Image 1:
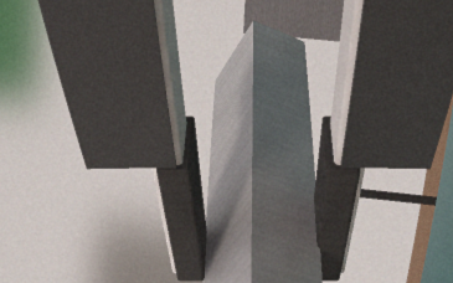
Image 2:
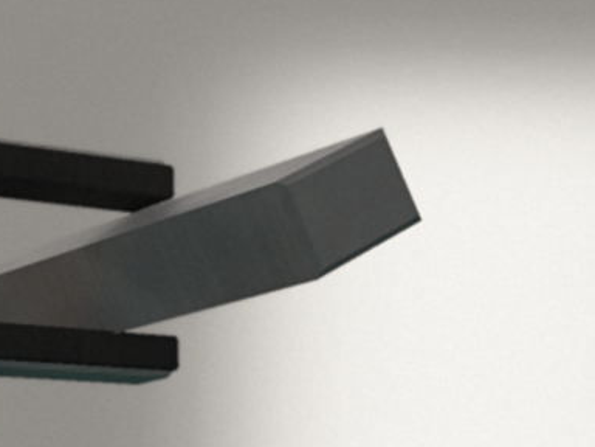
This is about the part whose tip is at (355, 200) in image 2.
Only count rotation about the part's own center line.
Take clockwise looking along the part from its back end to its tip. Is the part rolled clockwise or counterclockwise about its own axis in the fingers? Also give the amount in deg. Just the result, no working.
clockwise, 27 deg
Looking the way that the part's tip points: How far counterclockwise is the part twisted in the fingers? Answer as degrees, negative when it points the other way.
-27
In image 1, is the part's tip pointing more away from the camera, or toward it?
away
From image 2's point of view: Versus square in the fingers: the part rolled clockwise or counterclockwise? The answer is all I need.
counterclockwise
